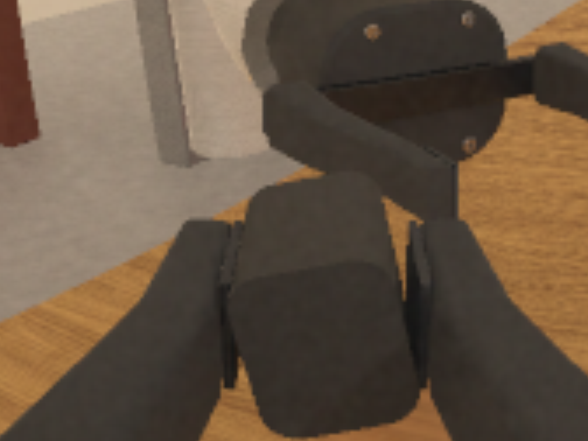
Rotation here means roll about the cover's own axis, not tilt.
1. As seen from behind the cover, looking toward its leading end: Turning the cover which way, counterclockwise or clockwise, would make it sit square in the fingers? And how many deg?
Clockwise, 12°
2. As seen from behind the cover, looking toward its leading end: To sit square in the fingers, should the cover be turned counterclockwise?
No
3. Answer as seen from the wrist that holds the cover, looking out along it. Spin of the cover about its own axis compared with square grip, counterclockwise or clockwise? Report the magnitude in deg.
Counterclockwise, 12°
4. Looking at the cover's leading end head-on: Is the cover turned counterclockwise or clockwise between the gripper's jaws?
Clockwise
